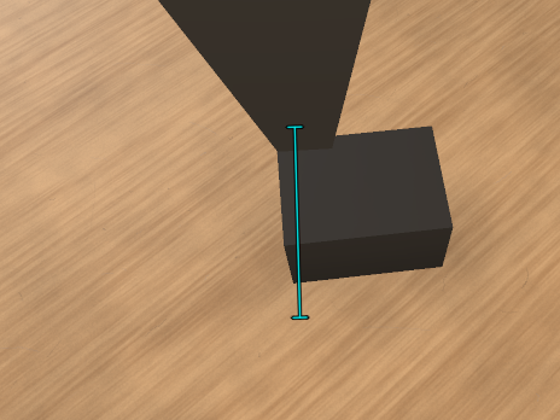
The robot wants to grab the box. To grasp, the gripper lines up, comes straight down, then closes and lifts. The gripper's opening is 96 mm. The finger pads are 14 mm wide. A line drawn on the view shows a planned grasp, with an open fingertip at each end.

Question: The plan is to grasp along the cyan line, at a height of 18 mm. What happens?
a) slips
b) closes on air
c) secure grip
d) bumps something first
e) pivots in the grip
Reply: c
